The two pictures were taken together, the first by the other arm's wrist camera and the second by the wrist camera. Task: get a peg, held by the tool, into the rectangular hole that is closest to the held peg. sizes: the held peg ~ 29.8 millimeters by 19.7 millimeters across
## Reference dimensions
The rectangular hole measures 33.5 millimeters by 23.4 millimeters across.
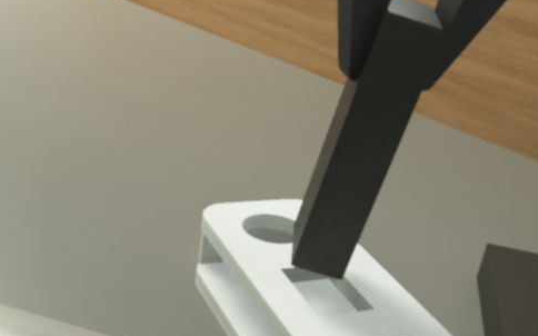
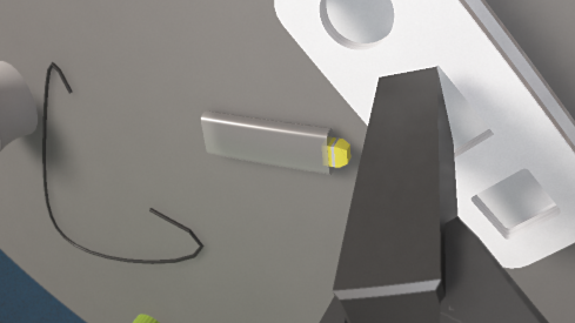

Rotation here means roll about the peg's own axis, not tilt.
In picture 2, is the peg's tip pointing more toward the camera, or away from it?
Away

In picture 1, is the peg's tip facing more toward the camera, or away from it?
Away

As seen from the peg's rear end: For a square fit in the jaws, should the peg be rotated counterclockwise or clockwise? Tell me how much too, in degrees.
Counterclockwise, 25.7°
